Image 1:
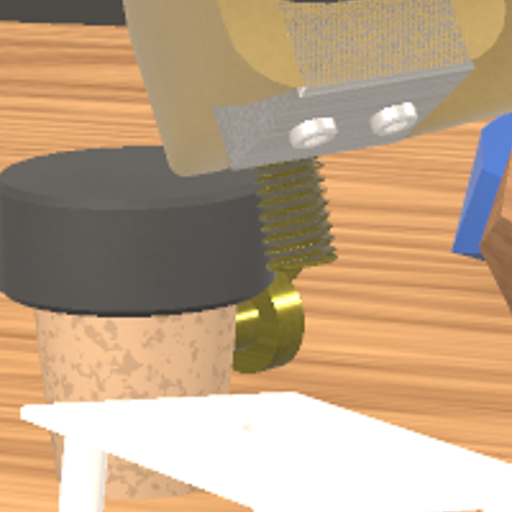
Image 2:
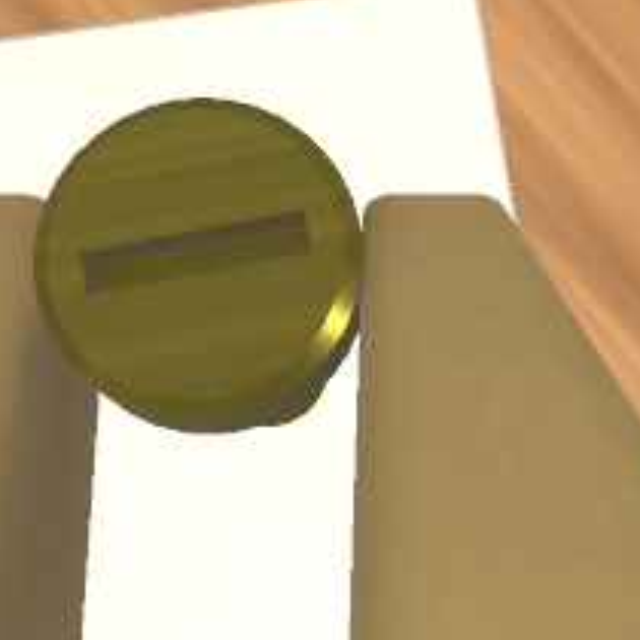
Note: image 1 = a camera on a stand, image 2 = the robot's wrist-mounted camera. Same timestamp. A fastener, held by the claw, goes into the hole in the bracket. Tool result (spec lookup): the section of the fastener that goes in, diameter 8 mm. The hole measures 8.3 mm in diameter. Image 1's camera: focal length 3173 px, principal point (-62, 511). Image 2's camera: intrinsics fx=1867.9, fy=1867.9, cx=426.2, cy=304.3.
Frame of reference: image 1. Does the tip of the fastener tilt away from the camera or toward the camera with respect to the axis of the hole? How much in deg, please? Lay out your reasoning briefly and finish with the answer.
If it were straight, the fastener would be seen about 82° from end-on
It's seen about 85° from end-on
Its tail end leans 85 - 82 = 3° away from the camera, so its tip points toward the camera
Answer: toward, 3 degrees
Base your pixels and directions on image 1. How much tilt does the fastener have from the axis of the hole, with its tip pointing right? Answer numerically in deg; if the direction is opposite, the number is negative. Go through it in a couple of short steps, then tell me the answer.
Tip at (302, 265)
10 mm back along its center line: (288, 172)
If it were straight, that would be at (312, 171)
The difference has a component of 23.9 px left
At about 9.49 px/mm, that's 23.9 / 9.49 = 2.5 mm
Its tail end leans asin(2.5 / 10) = 14° that way, so its tip points right
Answer: 14
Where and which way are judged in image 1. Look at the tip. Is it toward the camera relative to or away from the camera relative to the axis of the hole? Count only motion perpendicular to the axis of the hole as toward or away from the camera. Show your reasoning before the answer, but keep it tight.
Tip at (302, 265), hole at (278, 431)
Gap along the axis ≈ 20.1 mm
Pushed straight in, it lands at (283, 448)
Its miss has a component of 17.2 px toward the camera
Scale that way ≈ 1.83 px/mm
Offset = 17.2 / 1.83 = 9.4 mm
Answer: toward
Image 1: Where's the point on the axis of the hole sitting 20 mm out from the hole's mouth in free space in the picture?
(297, 252)
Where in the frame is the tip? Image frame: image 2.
(267, 366)
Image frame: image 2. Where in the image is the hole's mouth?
(297, 250)
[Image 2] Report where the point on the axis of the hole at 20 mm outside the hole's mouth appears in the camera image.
(332, 229)
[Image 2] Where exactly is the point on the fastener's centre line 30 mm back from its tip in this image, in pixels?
(199, 258)
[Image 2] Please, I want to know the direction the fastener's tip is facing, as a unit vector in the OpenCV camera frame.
[0.02, 0.20, 0.98]
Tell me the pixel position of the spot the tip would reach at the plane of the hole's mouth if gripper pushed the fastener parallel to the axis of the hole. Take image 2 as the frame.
(241, 366)
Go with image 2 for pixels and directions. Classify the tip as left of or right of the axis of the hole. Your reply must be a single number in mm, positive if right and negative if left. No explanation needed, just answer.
-4.0
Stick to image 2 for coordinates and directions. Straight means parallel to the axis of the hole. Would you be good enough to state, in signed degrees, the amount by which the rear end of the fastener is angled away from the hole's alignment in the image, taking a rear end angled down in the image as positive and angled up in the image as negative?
-9°
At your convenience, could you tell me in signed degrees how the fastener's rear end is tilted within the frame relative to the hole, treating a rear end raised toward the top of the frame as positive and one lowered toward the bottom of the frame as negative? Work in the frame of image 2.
+9°
